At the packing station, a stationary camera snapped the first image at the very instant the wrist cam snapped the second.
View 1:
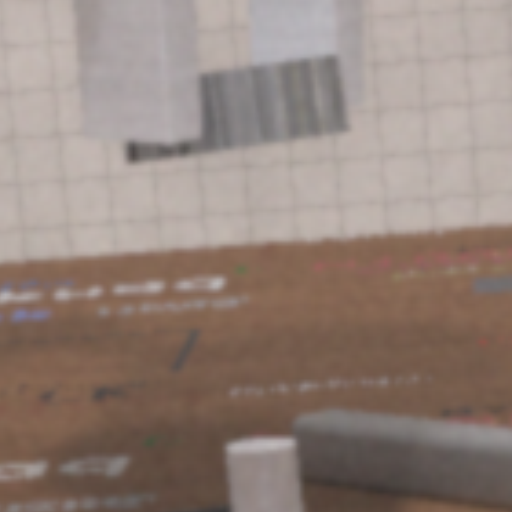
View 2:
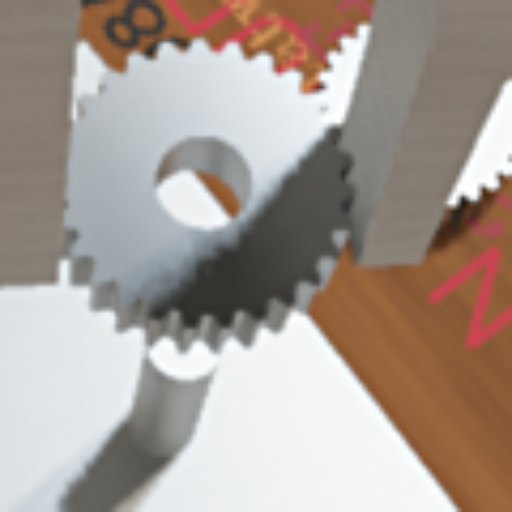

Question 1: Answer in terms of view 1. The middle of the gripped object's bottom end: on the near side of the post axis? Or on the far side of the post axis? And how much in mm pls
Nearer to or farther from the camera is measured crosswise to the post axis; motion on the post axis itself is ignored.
Far side, 3.2 mm

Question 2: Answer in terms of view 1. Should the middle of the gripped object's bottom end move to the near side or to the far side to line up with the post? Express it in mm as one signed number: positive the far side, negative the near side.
-3.2

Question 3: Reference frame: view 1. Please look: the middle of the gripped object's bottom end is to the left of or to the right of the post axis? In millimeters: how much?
Right, 0.5 mm

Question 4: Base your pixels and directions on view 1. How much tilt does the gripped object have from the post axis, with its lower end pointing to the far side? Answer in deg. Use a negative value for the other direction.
-5

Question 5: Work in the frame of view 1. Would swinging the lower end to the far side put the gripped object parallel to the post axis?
Yes

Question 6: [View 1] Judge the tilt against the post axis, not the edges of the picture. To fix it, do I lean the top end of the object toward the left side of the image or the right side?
Right side

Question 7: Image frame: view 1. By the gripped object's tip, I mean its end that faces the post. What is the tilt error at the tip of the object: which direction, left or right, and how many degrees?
Right, 4°
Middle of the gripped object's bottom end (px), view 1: (238, 147)
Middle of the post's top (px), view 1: (260, 445)
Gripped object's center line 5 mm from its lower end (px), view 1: (232, 107)
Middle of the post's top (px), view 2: (185, 341)
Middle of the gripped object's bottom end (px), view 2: (196, 215)
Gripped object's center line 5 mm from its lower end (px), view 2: (200, 197)
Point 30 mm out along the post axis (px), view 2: (215, 228)
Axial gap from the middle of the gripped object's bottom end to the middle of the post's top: 36.8 mm
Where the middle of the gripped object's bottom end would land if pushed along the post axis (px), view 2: (161, 355)
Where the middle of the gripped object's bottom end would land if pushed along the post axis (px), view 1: (264, 440)

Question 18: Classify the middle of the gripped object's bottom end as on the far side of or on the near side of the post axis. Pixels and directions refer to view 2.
Near side

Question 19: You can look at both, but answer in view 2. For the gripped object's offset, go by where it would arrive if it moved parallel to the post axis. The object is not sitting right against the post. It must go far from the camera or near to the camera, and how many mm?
Far from the camera, by 2.4 mm.
